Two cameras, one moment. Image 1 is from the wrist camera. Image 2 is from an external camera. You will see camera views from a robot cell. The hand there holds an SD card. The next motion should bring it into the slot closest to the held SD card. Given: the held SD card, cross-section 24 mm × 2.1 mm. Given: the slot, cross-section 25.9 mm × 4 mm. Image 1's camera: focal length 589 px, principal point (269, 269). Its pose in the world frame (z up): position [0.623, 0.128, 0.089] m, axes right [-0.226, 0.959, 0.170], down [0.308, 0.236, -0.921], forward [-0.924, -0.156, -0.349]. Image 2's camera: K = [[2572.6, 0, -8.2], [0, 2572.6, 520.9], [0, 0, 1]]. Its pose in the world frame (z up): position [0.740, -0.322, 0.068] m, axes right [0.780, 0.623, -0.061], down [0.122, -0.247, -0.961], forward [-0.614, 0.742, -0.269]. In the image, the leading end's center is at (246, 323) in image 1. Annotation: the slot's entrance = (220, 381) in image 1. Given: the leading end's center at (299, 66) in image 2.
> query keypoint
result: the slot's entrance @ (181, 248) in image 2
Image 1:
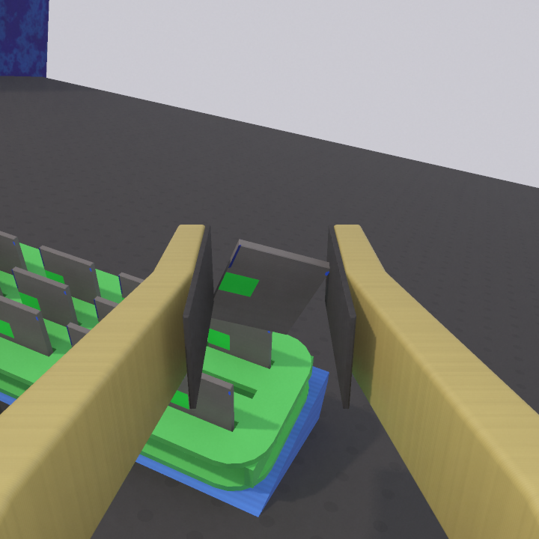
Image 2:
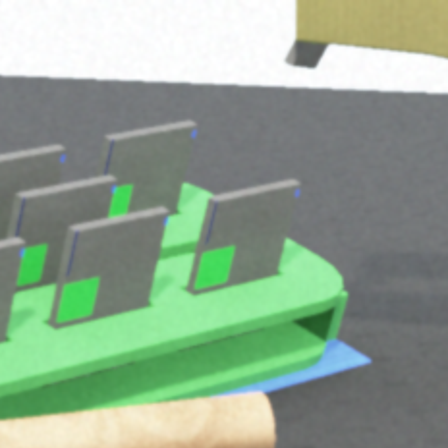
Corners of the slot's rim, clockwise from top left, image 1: (190, 364), (257, 389), (252, 398), (184, 372)
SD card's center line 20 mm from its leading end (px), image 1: (270, 282)
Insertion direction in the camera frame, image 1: [-0.03, 0.77, 0.64]
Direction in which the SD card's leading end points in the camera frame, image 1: [-0.33, 0.59, 0.73]
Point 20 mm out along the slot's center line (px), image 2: (203, 155)
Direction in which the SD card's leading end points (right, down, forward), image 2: [-0.46, 0.85, 0.27]
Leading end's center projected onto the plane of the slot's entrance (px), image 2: (251, 253)
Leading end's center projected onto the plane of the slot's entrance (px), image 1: (246, 409)
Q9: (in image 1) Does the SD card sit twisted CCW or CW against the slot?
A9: It sits twisted 24° CCW.
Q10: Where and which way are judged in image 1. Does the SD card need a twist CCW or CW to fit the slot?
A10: It needs a 24° twist CW.
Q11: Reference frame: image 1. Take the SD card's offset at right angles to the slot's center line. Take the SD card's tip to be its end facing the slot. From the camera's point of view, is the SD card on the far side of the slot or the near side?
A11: The near side
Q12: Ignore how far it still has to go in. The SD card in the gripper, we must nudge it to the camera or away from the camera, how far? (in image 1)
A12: Away from the camera, 12.3 mm.
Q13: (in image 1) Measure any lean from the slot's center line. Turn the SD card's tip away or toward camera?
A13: toward
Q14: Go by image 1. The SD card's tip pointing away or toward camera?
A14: away
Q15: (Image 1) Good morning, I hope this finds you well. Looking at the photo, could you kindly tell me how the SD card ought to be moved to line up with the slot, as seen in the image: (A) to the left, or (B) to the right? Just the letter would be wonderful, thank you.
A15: A
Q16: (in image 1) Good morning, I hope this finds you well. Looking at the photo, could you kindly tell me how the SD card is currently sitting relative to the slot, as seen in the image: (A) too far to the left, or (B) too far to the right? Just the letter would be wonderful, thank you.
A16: B
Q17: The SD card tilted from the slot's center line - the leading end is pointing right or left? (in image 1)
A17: Left
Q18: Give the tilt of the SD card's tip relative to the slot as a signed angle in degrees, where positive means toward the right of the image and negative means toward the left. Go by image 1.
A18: -17°
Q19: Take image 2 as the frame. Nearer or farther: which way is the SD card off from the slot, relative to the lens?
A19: Farther
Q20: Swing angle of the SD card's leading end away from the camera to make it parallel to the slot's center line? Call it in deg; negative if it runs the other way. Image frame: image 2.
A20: 15
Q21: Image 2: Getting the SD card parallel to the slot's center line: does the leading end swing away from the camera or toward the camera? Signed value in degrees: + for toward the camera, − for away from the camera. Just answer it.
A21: -15
